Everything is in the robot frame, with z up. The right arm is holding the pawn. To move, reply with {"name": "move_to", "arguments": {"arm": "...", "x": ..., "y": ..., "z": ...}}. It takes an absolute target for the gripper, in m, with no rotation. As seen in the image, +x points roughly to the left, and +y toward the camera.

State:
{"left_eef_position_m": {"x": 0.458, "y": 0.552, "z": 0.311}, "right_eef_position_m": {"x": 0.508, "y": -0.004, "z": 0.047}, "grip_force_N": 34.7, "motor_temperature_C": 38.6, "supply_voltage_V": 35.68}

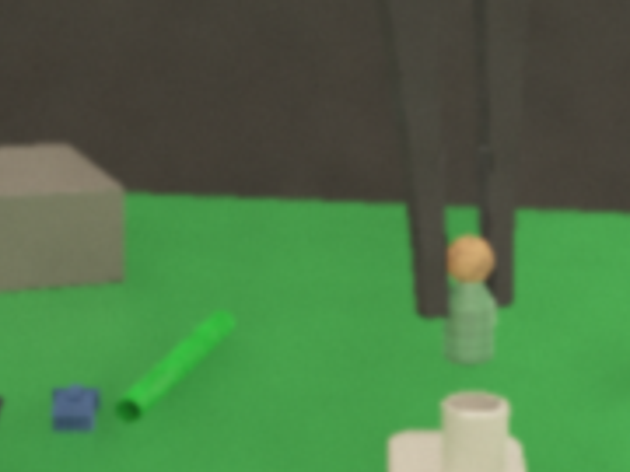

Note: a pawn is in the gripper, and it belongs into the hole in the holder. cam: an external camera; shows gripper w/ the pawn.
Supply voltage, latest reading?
35.68 V
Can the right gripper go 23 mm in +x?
{"name": "move_to", "arguments": {"arm": "right", "x": 0.531, "y": -0.004, "z": 0.047}}
